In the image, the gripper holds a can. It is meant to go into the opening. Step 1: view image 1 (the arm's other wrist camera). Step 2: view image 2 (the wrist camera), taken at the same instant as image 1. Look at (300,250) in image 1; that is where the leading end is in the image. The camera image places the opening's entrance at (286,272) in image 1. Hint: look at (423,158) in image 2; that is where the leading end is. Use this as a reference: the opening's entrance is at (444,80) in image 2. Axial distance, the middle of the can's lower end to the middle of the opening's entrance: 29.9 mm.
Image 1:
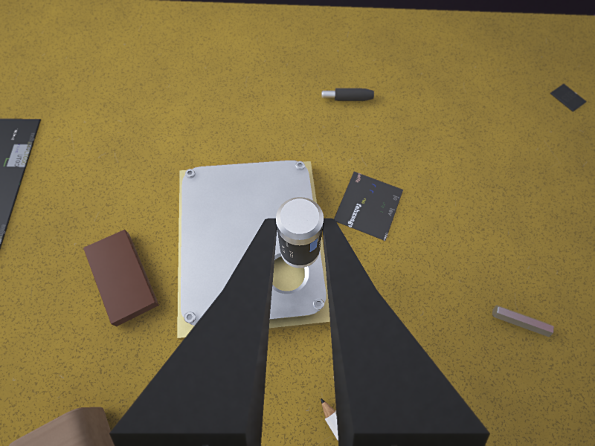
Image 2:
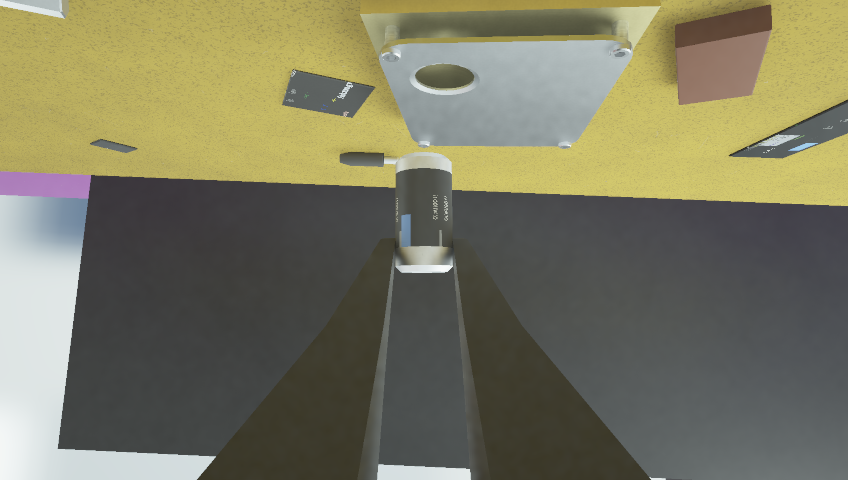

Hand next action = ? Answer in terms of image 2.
Tilt the can's rear end 3 degrees to the left, pivoting on its leading end. Shift the can 6.6 mm to the right and 3.0 mm nearer to the camera. Then push it straight in.
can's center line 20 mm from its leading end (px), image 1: (299,236)
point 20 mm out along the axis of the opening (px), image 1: (287,261)
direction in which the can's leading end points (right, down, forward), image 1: [0.00, 0.41, 0.91]
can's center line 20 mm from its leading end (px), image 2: (423,210)
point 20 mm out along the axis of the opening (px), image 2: (442,131)
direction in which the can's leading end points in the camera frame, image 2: [0.00, -0.99, 0.11]
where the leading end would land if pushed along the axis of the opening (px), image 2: (426,83)
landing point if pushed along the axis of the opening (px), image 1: (297,267)
